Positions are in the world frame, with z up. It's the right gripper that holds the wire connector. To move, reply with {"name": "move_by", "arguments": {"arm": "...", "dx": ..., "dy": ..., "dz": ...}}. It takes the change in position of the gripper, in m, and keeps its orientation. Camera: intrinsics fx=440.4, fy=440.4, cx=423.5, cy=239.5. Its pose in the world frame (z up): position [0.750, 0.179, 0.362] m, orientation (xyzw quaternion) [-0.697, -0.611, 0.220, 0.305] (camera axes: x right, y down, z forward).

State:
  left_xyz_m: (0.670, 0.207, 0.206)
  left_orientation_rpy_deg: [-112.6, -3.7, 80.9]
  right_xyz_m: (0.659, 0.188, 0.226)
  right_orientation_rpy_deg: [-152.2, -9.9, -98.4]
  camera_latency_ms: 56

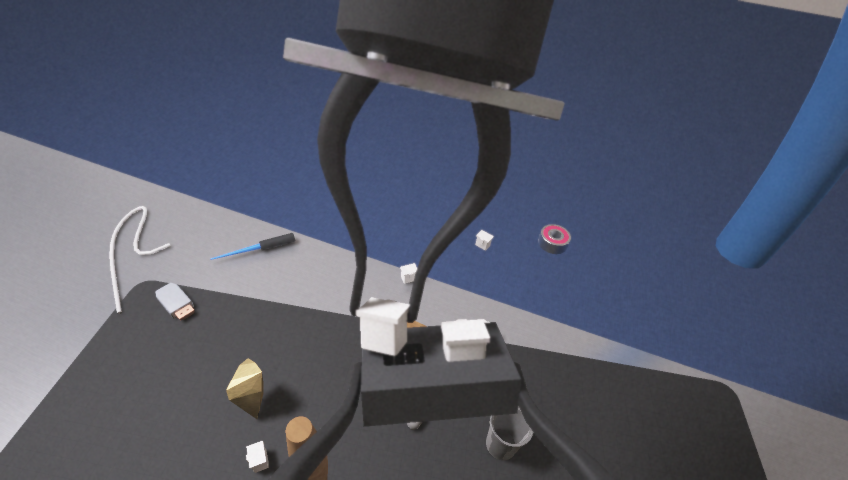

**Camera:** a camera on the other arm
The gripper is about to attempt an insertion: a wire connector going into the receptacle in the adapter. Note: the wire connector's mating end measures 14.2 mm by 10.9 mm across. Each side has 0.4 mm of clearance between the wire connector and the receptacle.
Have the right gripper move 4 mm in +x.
{"name": "move_by", "arguments": {"arm": "right", "dx": 0.004, "dy": 0.000, "dz": 0.000}}
